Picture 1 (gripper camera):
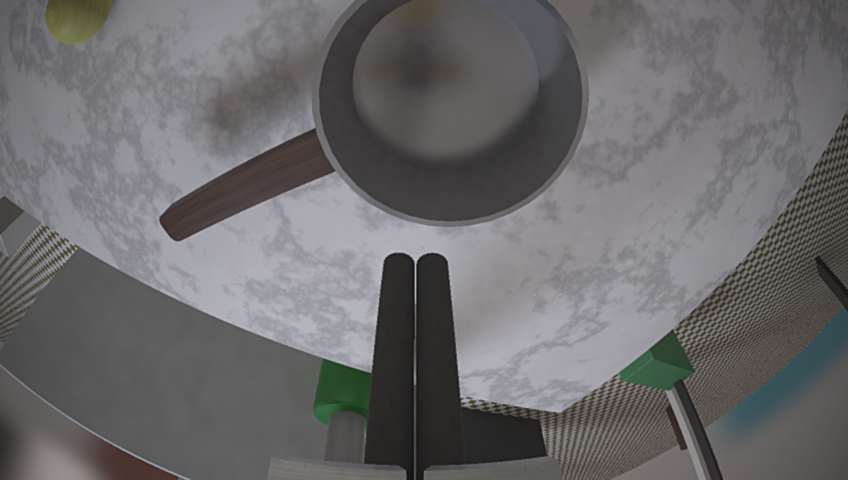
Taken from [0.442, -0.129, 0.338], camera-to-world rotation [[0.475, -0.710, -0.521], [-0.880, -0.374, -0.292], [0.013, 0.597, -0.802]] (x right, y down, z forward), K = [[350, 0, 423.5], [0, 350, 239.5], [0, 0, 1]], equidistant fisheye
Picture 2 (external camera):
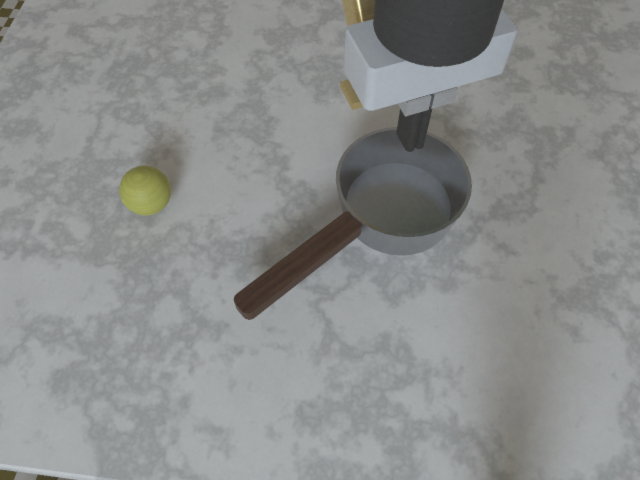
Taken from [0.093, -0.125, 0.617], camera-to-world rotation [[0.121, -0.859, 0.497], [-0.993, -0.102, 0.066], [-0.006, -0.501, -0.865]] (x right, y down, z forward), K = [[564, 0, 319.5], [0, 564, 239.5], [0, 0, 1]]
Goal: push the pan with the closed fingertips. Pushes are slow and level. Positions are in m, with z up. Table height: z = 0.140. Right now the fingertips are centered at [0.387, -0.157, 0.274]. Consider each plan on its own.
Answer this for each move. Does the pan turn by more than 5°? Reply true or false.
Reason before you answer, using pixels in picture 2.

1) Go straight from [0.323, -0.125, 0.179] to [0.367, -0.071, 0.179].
Center of mass: [391, 202]
Path: [354, 264] to [301, 216]
Looking along the push, its line passes 0.083 m left of the center of mass.
Pushing on the left turns it clockwise.
Answer: true

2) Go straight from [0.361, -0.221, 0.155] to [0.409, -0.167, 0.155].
Center of mass: [391, 202]
Path: [460, 251] to [404, 203]
Looking along the push, its line passes 0.011 m right of the center of mass.
Pushing on the right turns it counterclockwise.
Answer: true
